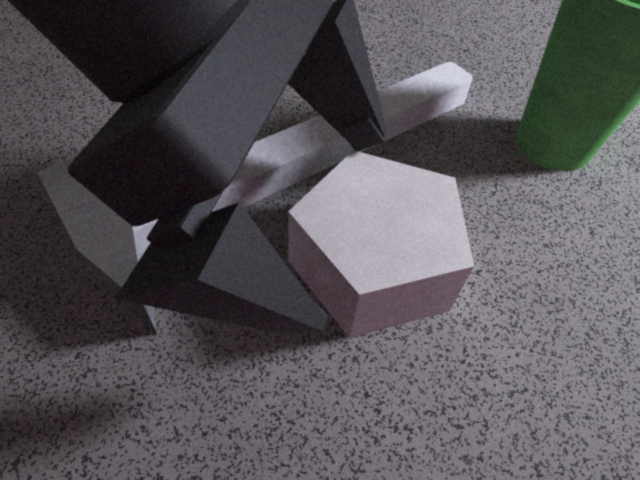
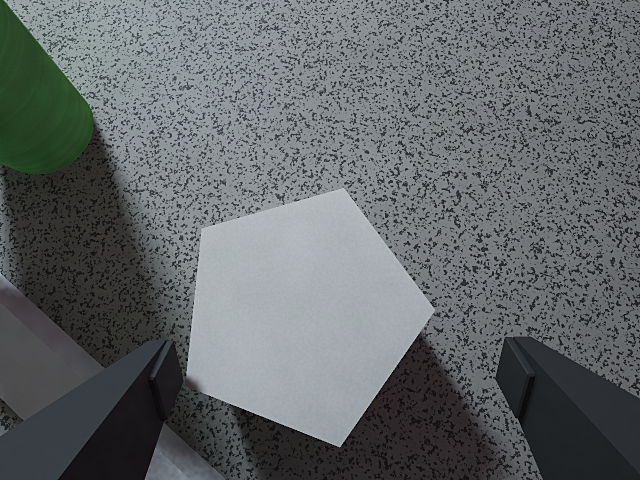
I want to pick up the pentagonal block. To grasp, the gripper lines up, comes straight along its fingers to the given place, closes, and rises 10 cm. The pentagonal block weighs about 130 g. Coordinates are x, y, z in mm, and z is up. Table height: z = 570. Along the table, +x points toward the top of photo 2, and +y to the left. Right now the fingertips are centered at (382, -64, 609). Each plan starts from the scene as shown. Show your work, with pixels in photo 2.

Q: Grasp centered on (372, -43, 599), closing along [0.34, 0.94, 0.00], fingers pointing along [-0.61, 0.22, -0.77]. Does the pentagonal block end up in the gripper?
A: Open fingertips: (135, 337) and (411, 445)
Their height above the table: 29 mm
Way in: clear.
The fingers overlap it by 16 mm from their tips.
Width at the pads: 60 mm
Once gripped, the pads press on it about 20° from head-on.
Weight: about 130 g
Center of mass: (304, 310)
The pads can hold that.
Answer: Yes.

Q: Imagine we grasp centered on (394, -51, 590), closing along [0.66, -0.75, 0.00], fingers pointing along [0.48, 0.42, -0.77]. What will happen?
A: Open fingertips: (189, 413) and (393, 233)
Their height above the table: 20 mm
Way in: clear.
The fingers overlap it by 28 mm from their tips.
Width at the pads: 73 mm
Once gripped, the pads press on it head-on.
Weight: about 130 g
Center of mass: (304, 310)
The pads can hold that.
Answer: It's held firmly, and lifts cleanly.
